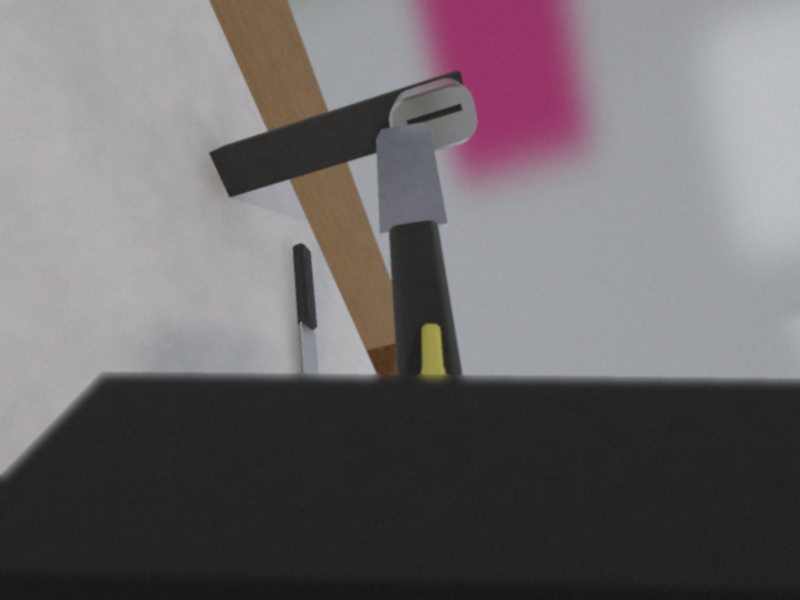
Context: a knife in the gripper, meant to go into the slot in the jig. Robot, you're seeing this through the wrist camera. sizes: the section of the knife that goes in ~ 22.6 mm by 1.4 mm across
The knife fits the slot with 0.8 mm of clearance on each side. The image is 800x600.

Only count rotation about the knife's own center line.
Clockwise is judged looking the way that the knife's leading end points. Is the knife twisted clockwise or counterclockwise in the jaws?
Counterclockwise
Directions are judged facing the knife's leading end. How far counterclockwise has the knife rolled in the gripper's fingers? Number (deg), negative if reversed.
-9
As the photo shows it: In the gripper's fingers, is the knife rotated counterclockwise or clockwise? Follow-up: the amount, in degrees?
Counterclockwise, 9 degrees
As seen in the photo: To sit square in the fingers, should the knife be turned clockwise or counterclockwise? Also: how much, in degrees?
Clockwise, 9 degrees
